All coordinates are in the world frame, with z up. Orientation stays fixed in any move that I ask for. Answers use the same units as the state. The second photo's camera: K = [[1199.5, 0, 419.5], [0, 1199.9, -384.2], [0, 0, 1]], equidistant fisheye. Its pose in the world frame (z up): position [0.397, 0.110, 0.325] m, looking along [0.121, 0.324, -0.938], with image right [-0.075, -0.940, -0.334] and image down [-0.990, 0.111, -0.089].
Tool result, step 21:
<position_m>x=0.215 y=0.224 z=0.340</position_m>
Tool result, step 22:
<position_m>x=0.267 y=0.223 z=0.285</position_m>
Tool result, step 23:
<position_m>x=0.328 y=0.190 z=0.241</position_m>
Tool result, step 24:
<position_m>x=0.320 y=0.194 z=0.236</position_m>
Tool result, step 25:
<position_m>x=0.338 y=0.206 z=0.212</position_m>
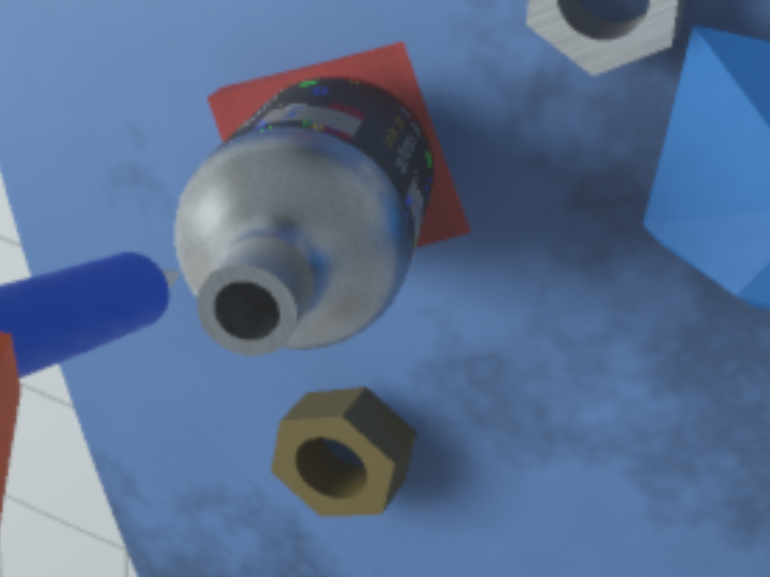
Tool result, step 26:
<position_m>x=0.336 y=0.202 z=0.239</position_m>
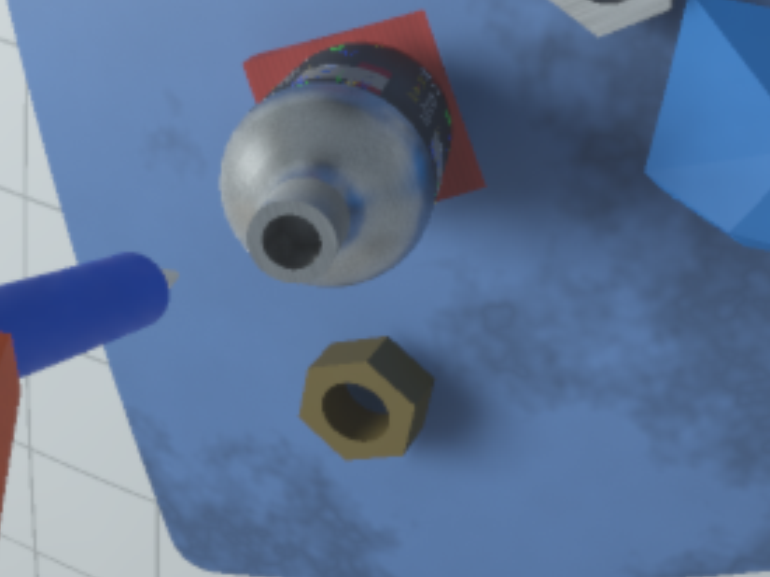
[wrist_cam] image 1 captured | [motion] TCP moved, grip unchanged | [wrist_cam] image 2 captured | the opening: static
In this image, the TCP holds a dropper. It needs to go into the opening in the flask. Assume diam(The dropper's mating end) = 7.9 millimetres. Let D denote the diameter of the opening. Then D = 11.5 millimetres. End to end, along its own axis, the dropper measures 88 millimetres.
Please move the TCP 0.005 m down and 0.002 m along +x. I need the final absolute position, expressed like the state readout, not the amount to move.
x=0.338 y=0.202 z=0.234
